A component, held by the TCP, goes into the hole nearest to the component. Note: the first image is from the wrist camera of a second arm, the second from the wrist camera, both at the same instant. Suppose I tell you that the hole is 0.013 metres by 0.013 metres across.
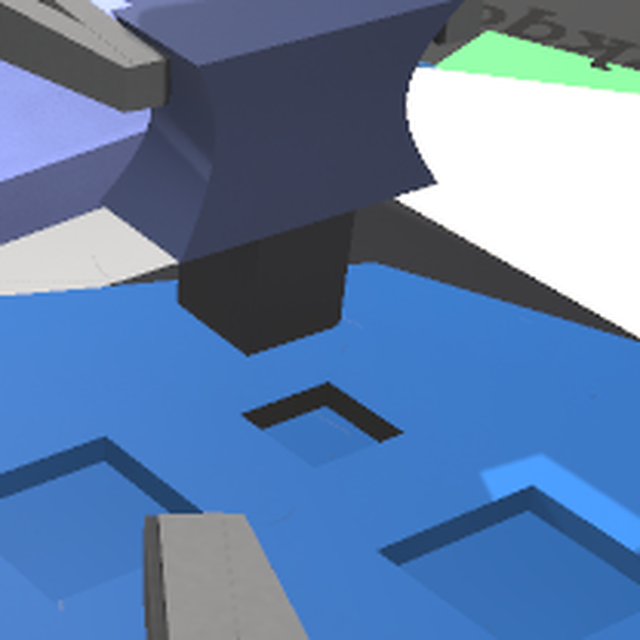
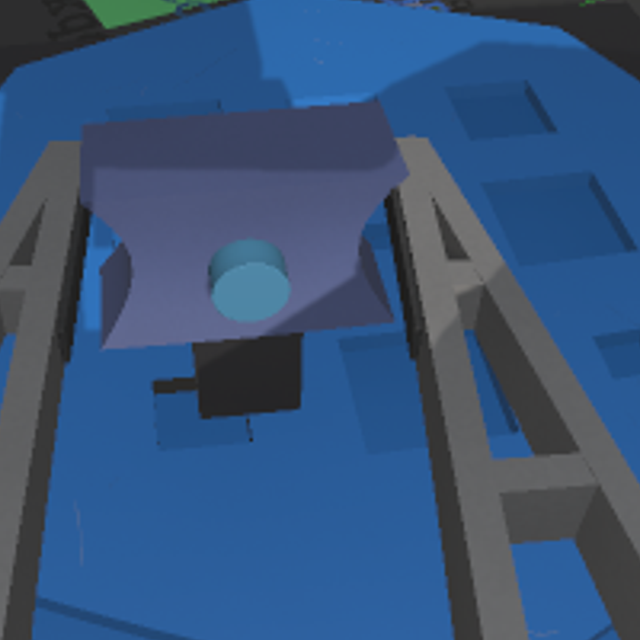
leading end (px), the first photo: (257, 316)
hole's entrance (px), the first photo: (321, 423)
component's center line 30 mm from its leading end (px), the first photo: (284, 64)
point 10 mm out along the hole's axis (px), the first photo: (328, 346)
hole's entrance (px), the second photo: (200, 410)
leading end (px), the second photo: (244, 379)
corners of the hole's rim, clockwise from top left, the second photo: (151, 380), (240, 372), (252, 442), (158, 451)
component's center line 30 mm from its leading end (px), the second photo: (240, 198)
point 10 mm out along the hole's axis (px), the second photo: (198, 364)
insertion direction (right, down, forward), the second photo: [0.02, 0.83, 0.56]
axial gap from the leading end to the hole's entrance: 12.8 mm
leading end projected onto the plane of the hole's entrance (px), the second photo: (245, 438)
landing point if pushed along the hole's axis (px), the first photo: (249, 415)
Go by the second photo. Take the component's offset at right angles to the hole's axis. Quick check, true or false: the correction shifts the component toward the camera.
False
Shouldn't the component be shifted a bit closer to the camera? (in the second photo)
No
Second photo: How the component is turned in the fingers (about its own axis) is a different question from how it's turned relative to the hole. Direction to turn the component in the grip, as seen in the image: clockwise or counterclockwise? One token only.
clockwise
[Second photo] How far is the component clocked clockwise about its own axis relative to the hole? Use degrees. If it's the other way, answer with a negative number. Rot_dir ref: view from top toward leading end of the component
1
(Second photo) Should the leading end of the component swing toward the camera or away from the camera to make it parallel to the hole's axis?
away
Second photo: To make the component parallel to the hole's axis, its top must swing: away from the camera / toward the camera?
toward
